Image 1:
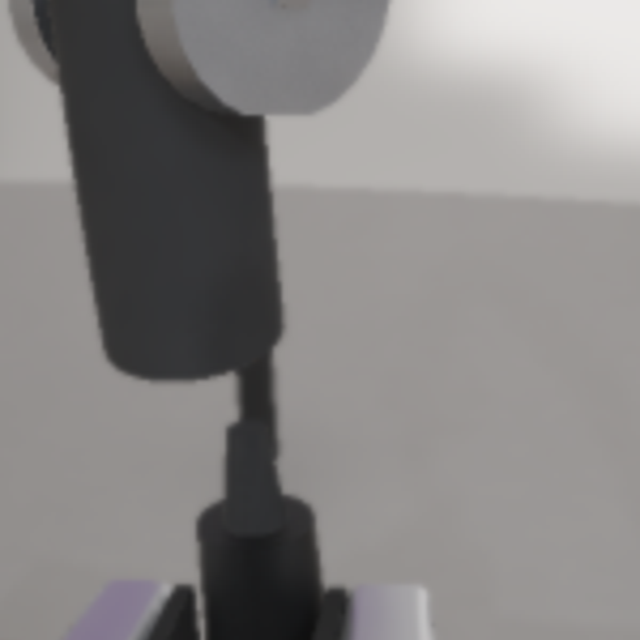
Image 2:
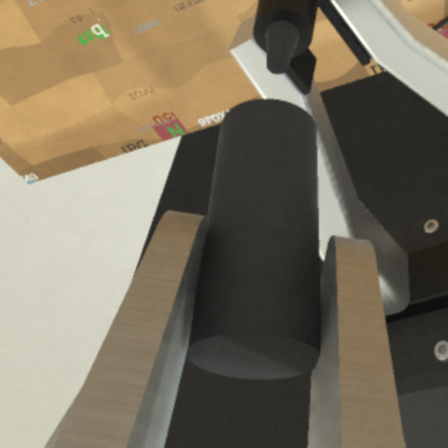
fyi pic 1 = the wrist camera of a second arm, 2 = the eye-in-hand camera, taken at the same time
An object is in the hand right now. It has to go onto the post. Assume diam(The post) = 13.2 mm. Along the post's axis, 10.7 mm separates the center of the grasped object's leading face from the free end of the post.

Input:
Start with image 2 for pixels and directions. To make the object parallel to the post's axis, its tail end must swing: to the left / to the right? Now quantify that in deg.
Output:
left, 5°
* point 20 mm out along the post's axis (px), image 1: (231, 223)
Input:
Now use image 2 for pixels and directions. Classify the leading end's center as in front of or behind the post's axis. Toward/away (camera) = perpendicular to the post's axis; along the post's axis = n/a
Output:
behind
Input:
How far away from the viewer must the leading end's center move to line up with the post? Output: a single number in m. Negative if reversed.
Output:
-0.0052
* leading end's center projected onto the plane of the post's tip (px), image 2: (276, 87)
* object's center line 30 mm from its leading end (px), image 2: (257, 319)
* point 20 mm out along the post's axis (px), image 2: (262, 149)
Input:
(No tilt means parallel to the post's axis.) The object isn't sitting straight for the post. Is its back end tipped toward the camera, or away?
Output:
Away
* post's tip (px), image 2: (277, 66)
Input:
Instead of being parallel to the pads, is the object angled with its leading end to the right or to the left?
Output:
left
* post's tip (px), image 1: (246, 427)
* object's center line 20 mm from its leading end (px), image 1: (165, 123)
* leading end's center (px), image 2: (268, 128)
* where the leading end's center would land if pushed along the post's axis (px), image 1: (204, 446)
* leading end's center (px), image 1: (194, 337)
